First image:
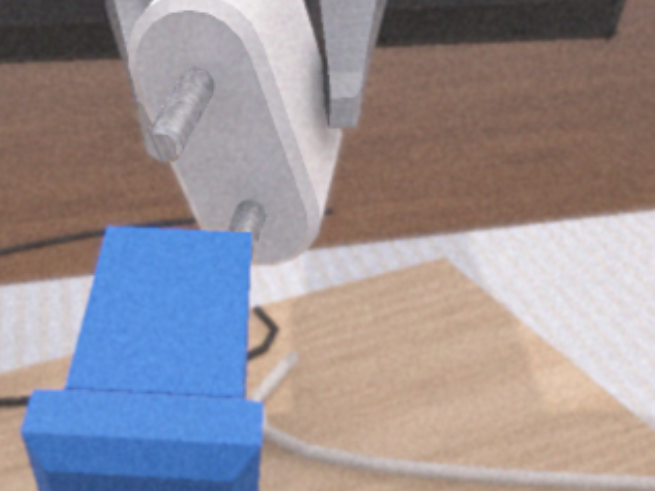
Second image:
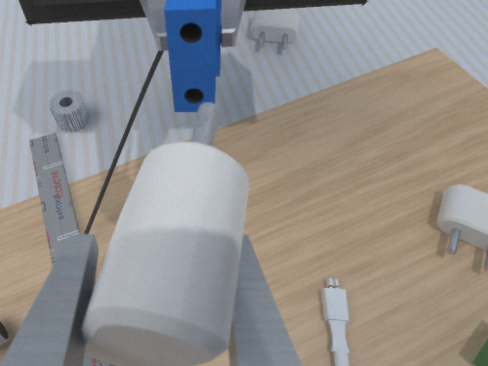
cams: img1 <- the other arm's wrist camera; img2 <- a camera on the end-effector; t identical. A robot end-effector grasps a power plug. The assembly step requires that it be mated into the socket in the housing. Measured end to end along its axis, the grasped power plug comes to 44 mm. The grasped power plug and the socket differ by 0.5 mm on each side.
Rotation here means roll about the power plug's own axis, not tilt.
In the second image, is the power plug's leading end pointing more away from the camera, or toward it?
away
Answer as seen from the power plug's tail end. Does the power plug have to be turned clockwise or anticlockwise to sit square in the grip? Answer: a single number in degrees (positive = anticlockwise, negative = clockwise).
19
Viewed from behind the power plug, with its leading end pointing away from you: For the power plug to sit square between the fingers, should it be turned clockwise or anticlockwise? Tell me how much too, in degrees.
anticlockwise, 19 degrees
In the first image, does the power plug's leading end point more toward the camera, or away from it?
toward
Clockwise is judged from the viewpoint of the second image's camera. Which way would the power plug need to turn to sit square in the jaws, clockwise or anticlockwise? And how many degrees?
anticlockwise, 19 degrees
